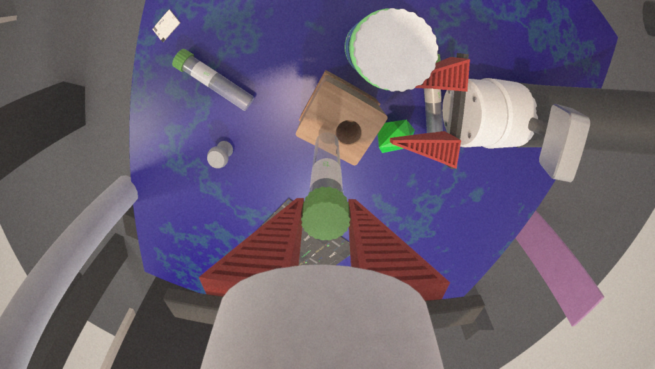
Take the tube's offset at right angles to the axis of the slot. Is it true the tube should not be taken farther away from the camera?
Yes
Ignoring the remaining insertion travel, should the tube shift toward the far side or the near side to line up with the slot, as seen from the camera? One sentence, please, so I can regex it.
It should shift toward the near side.
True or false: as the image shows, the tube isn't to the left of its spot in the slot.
False
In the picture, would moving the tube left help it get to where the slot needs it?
No
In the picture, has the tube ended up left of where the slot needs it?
Yes
